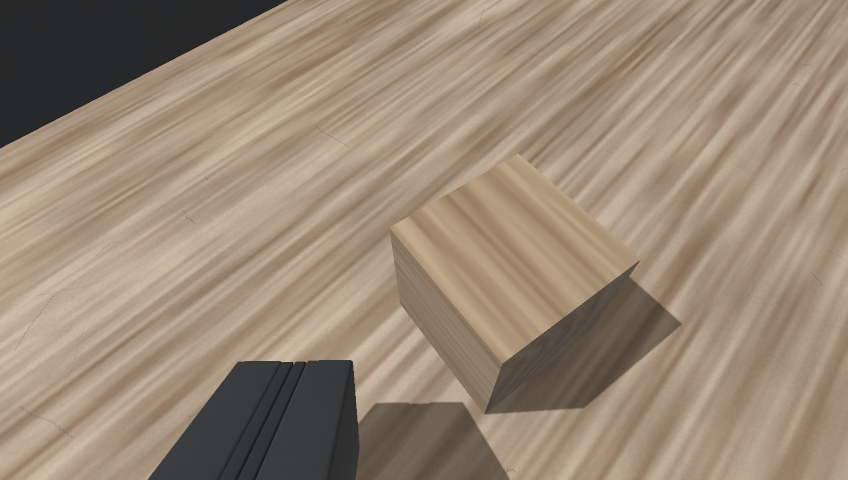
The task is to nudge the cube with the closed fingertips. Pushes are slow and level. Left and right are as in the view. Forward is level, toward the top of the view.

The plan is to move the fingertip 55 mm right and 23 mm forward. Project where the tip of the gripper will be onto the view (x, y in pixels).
(538, 310)

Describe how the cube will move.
It slides, and turns counterclockwise by about 50° (seen from above).

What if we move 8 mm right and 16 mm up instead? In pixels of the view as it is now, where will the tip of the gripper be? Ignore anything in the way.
(323, 384)

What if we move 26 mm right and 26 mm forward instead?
(419, 298)

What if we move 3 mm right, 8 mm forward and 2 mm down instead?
(321, 374)

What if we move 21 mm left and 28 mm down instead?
(247, 434)

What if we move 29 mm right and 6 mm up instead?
(432, 399)

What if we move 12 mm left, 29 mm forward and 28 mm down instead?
(298, 331)
